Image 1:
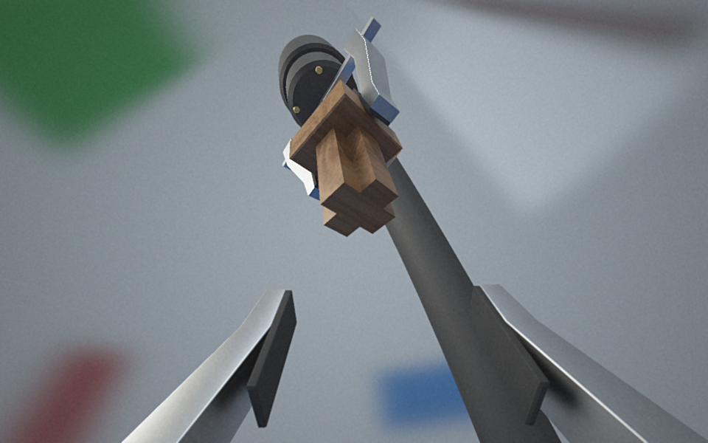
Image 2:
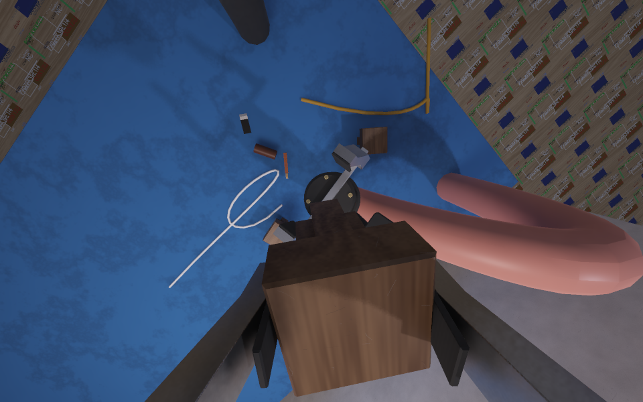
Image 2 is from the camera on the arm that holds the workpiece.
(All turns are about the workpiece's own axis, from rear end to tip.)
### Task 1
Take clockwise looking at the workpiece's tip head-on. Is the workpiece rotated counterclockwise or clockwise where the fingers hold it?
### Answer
Clockwise
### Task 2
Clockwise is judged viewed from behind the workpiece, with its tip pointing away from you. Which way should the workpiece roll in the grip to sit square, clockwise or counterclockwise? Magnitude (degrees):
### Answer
Clockwise, 5.9 degrees
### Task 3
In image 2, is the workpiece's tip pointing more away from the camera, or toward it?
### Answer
Away
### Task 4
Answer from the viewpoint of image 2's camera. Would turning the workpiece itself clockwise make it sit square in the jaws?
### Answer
Yes
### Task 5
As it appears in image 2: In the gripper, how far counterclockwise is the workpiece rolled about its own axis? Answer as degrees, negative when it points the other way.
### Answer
5.9
